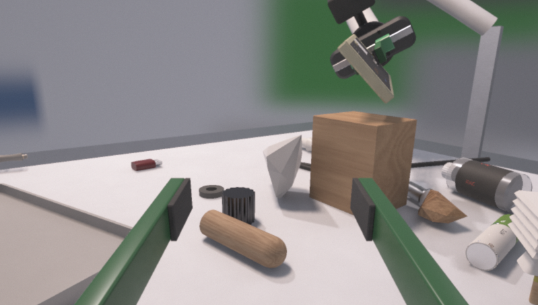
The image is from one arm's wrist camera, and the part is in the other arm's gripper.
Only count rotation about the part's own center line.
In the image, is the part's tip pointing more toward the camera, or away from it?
Toward

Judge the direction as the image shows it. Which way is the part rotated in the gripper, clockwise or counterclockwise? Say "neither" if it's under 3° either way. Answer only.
Counterclockwise

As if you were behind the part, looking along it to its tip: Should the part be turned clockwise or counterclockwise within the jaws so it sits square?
Counterclockwise

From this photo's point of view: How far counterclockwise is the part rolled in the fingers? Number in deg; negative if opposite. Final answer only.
15.4

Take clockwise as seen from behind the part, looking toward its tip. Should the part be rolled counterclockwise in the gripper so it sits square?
Yes
